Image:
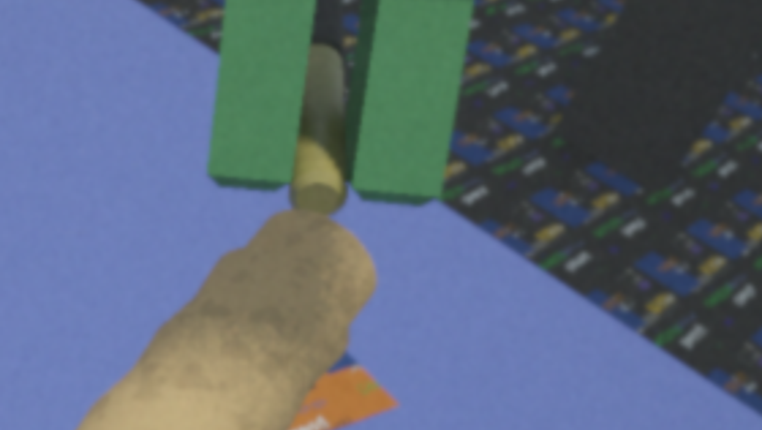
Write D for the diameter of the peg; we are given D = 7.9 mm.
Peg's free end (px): [317, 200]
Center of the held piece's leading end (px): [318, 258]
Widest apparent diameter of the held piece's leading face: 129 px
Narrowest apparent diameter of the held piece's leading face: 80 px
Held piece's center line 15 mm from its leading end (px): [249, 344]
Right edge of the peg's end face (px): [339, 199]
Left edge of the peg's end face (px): [296, 200]
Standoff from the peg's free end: 24.0 mm
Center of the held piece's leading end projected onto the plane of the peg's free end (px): [317, 148]
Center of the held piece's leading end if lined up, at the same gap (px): [318, 313]
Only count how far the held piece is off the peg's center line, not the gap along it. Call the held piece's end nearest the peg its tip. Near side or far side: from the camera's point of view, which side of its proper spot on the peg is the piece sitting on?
Near side
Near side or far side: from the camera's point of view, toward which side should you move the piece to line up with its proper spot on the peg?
Far side
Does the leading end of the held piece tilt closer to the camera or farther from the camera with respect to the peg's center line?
Closer
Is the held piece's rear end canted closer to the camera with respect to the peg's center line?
No
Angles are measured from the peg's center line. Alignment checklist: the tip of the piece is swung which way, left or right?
right
